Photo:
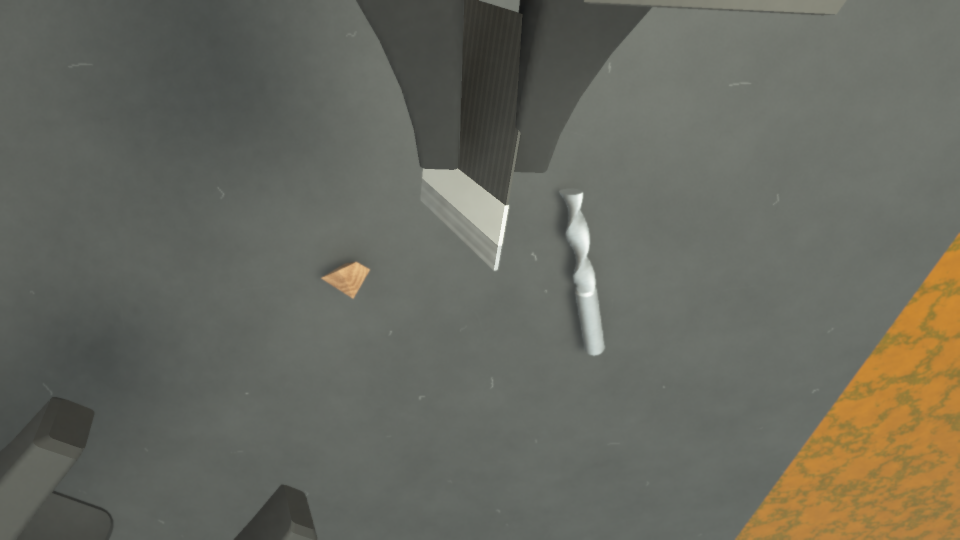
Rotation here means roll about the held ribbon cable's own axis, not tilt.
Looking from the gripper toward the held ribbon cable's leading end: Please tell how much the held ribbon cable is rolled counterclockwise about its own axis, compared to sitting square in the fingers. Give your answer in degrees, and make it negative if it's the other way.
29
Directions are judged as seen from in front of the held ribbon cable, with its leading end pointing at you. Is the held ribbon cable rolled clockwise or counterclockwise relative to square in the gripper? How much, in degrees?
Clockwise, 29 degrees
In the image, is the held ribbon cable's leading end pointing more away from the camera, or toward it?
Away
